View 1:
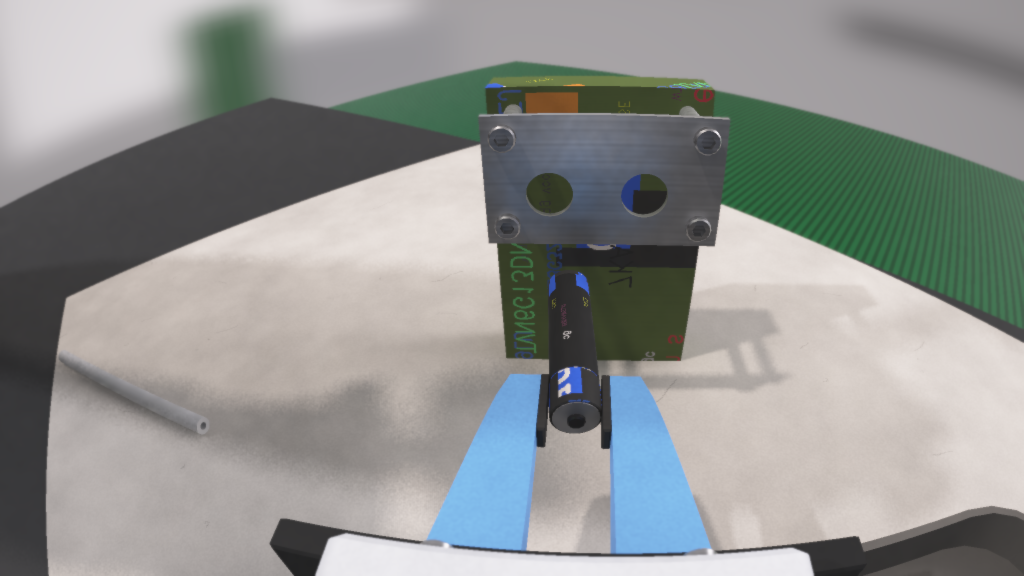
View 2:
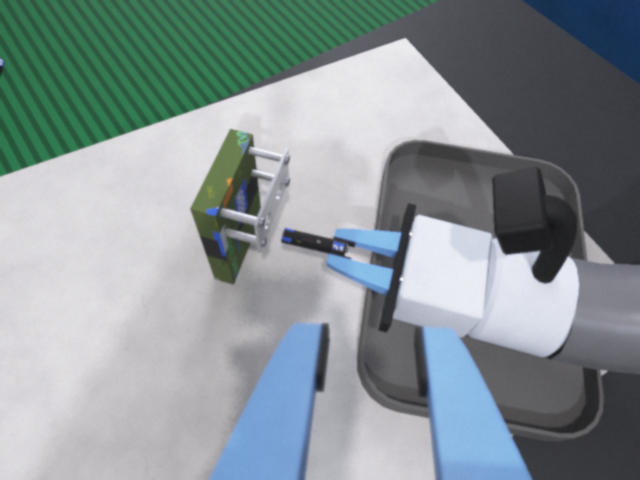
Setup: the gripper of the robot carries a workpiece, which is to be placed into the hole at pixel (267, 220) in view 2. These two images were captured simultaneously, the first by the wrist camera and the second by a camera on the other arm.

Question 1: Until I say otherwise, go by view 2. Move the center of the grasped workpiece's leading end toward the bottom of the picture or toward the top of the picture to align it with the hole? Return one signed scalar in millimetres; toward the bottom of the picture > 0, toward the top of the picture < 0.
-6.5
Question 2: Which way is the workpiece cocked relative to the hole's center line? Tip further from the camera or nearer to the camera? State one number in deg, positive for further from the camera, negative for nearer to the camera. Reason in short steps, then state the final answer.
If it were straight, the workpiece would be seen about 80° from end-on
It's seen about 85° from end-on
Its back end leans 85 - 80 = 5° further from the camera, so its tip points nearer to the camera
Final answer: -5
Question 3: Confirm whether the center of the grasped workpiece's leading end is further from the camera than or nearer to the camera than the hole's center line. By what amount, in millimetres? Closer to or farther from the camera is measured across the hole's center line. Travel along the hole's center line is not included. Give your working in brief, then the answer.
View 2: tip at [282, 235], hole at [267, 220]
View 1: tip at [568, 285], hole at [549, 194]
Let g be the gap along the axis, d the offset away from view 2's camera, and s the offset downward in view 2
s ≈ 6.5 mm
In view 2 it looks 12.1 mm out along the axis: 0.98 g + 0.2 d = 12.1
In view 1 it looks 22.5 mm out along the axis: 0.4 g + 0.73 d + 0.55 s = 22.5
Solving: g = 7.9 mm, d = 21.6 mm
Final answer: further, 21.6 mm
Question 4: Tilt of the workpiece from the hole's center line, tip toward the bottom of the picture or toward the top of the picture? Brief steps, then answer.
Tip at [282, 235]
30 mm back along its center line: [325, 245]
If it were straight, that would be at [325, 246]
The difference has a component of 1.3 px toward the top of the picture
At about 1.49 px/mm, that's 1.3 / 1.49 = 0.9 mm
Its back end leans asin(0.9 / 30) = 2° that way, so its tip points toward the bottom of the picture
Final answer: down
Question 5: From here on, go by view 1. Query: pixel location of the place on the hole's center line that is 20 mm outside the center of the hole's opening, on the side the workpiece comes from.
[544, 231]
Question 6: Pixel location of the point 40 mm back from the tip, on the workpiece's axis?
[575, 403]
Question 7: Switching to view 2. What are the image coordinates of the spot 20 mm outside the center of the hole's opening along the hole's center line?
[298, 228]
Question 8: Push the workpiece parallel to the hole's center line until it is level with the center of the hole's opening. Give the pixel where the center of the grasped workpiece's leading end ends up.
[271, 232]
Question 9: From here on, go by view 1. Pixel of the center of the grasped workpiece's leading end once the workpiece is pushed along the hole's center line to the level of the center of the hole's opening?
[568, 269]
